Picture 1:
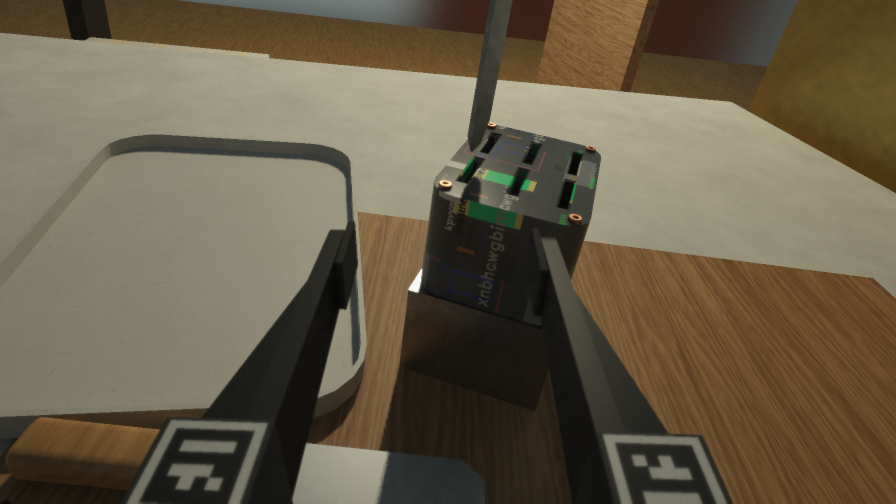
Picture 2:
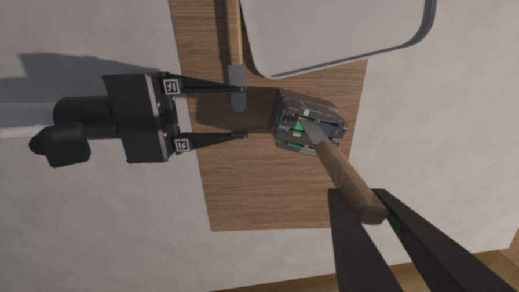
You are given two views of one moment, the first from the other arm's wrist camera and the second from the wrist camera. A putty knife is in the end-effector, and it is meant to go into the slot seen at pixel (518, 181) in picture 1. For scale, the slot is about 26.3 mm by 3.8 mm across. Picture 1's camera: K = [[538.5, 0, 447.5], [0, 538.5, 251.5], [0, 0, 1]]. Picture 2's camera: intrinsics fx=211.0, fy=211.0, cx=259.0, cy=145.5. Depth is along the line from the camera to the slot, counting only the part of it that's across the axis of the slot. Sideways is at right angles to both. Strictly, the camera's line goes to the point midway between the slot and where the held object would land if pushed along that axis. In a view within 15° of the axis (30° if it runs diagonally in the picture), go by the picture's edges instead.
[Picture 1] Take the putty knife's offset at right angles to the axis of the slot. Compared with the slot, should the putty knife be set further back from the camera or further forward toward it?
Further forward
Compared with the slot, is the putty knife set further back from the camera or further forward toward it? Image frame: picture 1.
Further back
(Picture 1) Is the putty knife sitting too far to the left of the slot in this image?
Yes
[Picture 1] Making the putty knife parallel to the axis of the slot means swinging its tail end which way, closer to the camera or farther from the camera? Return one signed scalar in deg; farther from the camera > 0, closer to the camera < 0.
-1
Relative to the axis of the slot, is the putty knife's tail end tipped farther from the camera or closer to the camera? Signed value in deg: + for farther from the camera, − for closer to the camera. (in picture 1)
1
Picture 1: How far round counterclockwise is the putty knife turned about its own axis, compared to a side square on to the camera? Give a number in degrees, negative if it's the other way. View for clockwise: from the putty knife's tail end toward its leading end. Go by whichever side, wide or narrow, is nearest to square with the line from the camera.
-14
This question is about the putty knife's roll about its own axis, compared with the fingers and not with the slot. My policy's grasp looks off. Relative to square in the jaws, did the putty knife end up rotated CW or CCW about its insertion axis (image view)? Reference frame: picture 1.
CW
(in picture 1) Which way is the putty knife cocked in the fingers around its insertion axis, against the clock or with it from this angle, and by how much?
With the clock, 17°
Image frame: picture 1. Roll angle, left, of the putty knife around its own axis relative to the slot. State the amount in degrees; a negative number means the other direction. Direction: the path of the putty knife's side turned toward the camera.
3
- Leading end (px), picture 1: (475, 147)
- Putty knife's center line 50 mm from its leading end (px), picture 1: (500, 9)
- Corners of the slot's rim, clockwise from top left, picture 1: (519, 167), (528, 170), (516, 195), (506, 193)
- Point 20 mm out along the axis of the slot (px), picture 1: (529, 132)
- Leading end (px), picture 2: (306, 120)
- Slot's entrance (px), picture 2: (299, 131)
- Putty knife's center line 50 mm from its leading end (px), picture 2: (318, 138)
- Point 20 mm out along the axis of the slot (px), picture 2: (302, 138)
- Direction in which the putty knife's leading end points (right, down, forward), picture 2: [-0.04, -0.46, 0.89]
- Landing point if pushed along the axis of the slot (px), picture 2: (304, 117)
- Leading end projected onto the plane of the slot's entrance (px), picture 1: (471, 168)
